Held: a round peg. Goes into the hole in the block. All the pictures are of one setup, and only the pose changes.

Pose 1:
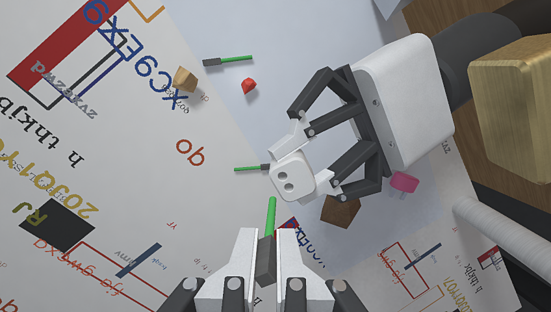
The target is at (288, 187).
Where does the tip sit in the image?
(272, 199)

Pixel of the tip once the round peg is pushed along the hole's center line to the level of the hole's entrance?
(273, 186)

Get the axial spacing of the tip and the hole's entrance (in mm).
16.6 mm

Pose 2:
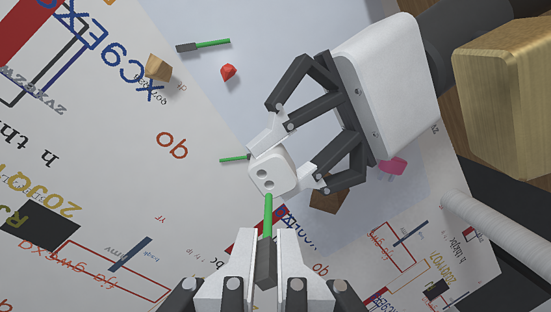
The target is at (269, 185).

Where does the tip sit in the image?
(268, 195)

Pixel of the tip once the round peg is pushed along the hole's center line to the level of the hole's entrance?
(269, 185)

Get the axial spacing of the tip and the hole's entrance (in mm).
12.0 mm

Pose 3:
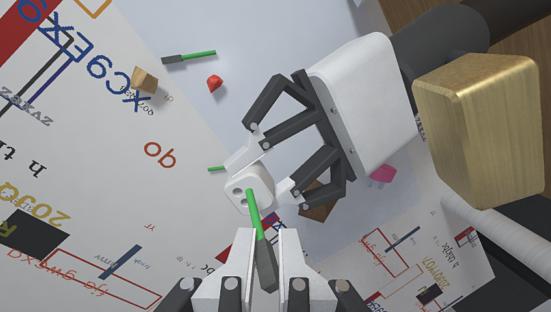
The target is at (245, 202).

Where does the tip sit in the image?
(248, 190)

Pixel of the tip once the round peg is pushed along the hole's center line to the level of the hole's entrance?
(250, 182)

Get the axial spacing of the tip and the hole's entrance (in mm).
9.8 mm
